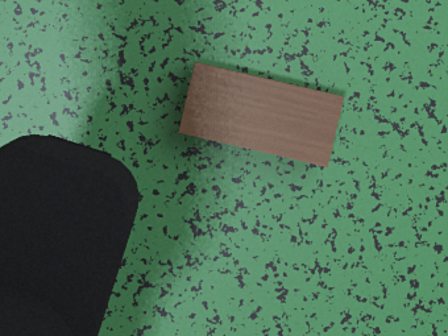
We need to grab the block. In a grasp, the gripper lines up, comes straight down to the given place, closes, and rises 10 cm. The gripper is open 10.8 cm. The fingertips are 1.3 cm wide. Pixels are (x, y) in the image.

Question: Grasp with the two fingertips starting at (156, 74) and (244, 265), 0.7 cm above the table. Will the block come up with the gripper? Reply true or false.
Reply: false
